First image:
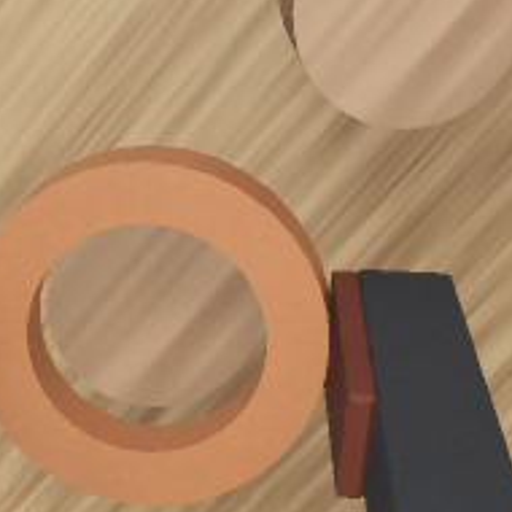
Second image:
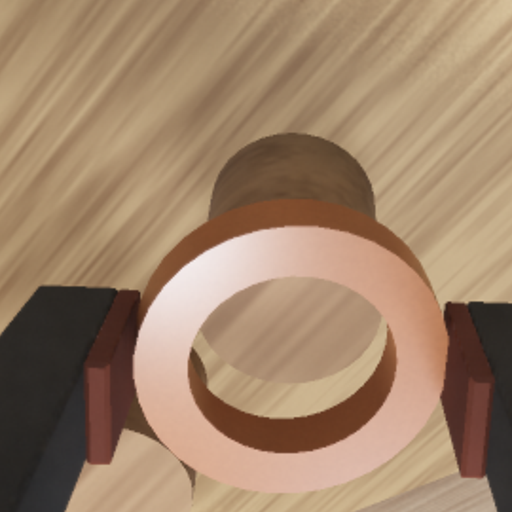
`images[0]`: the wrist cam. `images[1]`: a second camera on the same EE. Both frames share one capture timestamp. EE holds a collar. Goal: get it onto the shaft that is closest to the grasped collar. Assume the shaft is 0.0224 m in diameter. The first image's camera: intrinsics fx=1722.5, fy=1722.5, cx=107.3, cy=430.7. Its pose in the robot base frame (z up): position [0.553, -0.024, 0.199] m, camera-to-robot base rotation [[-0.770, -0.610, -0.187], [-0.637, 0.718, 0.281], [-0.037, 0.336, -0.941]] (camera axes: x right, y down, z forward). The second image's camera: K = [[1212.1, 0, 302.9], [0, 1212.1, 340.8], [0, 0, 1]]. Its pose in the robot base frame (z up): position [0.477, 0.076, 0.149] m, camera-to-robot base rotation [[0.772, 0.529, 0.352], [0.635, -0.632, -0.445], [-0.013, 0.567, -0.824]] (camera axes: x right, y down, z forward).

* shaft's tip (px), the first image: (155, 303)
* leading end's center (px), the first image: (154, 317)
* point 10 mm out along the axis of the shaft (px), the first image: (154, 331)
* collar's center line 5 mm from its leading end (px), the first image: (148, 333)
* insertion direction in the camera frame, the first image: [0.04, -0.34, 0.94]
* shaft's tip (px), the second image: (288, 308)
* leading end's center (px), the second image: (287, 335)
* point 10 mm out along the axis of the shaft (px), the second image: (286, 356)
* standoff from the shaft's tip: 5.6 mm
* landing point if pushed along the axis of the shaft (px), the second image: (288, 309)
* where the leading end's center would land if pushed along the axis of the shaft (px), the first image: (155, 302)

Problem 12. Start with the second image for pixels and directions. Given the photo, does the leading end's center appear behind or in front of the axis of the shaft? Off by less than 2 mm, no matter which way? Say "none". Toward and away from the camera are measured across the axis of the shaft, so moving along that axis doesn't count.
none

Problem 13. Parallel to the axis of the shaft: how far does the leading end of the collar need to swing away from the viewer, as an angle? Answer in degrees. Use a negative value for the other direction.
-3

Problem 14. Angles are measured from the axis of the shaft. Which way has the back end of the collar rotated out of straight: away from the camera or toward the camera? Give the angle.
Toward the camera, 3°

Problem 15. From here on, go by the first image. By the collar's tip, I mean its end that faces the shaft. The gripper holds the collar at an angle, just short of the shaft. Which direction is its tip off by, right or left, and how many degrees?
Right, 6 degrees

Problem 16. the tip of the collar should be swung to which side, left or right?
left

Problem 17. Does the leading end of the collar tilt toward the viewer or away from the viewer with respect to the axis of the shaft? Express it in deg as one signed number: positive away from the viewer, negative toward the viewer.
-3

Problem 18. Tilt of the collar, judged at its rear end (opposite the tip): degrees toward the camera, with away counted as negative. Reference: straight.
-3°
